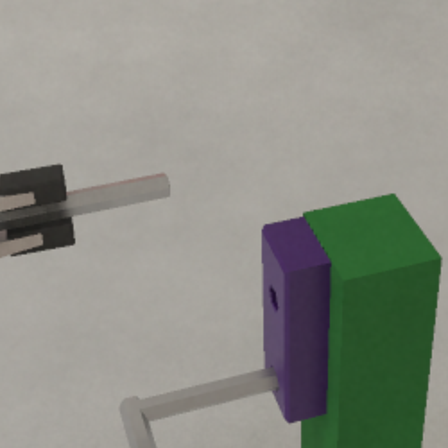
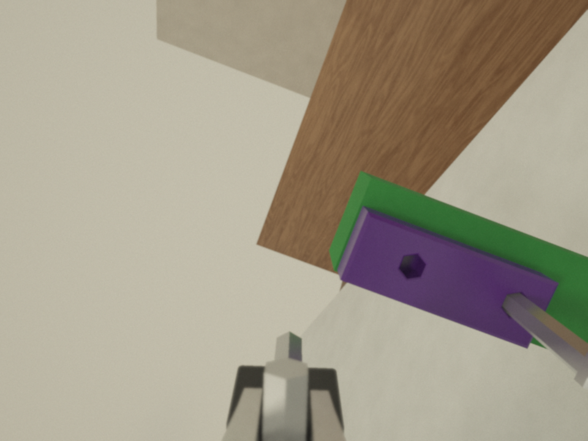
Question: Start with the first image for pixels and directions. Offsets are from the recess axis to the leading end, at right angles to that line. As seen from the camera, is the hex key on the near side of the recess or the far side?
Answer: far
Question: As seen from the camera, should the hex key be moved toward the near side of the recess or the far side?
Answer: near
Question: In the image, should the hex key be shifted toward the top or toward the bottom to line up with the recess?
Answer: Toward the bottom
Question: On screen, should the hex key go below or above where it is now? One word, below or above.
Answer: below
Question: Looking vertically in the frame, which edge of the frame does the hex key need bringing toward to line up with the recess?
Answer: The bottom edge
